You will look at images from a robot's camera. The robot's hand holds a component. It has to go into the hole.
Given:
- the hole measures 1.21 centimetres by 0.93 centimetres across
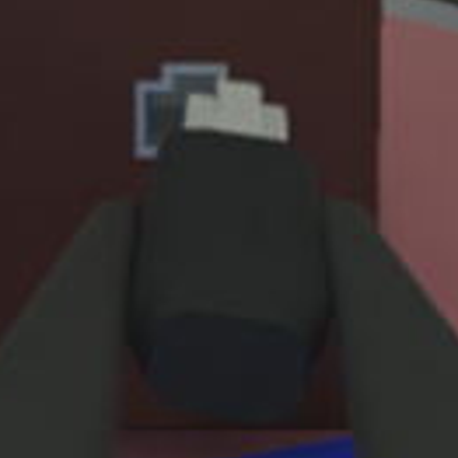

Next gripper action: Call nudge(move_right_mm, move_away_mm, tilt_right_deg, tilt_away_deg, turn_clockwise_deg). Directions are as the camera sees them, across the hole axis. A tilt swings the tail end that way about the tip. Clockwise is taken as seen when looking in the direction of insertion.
nudge(-4.6, 0.3, 1, -5, -9)
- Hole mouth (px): [194, 119]
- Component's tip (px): [232, 125]
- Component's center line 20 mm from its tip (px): [231, 206]
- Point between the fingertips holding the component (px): [228, 214]
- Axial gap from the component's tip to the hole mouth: 3 mm
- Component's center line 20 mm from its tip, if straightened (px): [235, 190]
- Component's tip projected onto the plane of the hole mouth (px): [232, 117]
